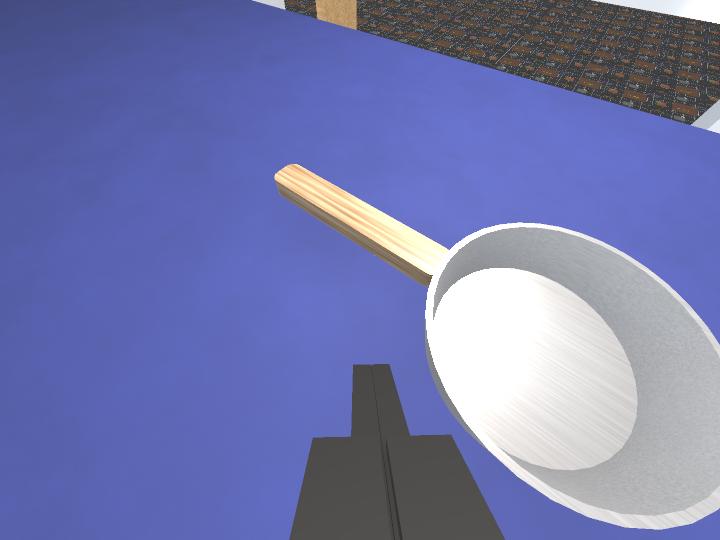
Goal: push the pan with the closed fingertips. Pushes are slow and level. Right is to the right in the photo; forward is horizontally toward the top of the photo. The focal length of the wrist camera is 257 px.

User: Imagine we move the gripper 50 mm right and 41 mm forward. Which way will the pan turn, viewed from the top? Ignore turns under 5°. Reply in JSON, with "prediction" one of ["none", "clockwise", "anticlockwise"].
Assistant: {"prediction": "clockwise"}
